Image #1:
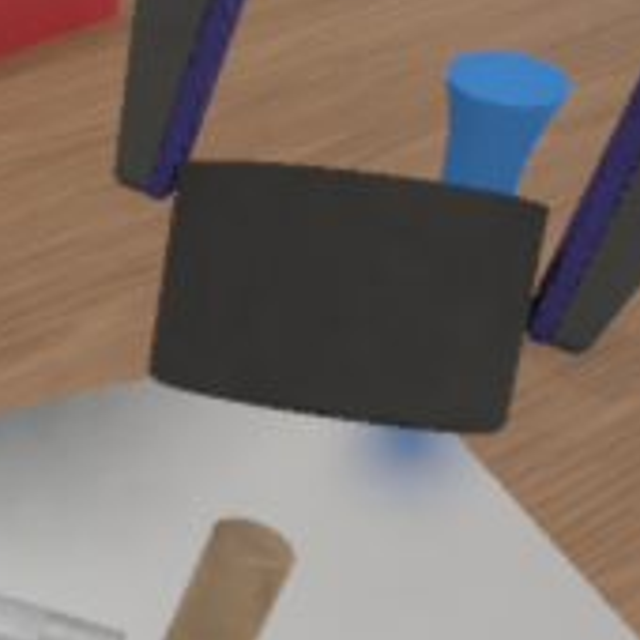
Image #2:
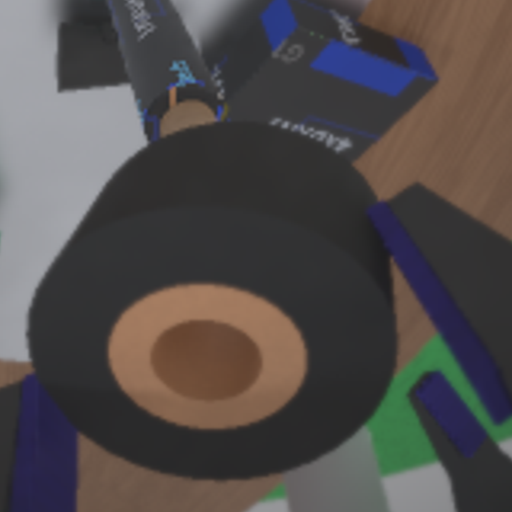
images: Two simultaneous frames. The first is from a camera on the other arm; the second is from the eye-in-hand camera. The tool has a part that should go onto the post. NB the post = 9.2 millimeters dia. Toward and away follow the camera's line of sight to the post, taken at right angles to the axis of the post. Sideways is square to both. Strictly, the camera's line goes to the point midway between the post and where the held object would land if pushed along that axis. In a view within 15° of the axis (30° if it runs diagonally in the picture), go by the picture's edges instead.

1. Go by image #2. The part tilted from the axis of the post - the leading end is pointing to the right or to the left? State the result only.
Right
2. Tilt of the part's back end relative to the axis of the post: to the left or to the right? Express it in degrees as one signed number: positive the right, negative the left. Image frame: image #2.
-17
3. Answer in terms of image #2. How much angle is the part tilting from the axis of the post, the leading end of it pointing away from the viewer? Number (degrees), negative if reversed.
13
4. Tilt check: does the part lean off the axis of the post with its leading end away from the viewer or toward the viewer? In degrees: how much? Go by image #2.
Away, 13°
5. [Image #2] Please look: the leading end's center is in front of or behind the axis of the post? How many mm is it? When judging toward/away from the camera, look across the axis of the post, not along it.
In front, 3 mm
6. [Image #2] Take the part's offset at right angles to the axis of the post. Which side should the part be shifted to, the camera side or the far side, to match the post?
The far side, 3 mm.
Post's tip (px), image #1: (256, 538)
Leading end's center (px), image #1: (321, 403)
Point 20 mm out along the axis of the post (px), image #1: (337, 368)
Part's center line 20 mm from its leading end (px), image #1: (356, 200)
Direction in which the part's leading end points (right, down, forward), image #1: [-0.13, 0.98, 0.18]
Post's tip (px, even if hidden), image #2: (220, 205)
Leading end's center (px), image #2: (236, 252)
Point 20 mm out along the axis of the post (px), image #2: (256, 295)
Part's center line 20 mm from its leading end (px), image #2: (208, 354)
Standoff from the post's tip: 15 mm
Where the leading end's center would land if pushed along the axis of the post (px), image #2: (210, 188)
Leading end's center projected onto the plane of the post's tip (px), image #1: (263, 527)
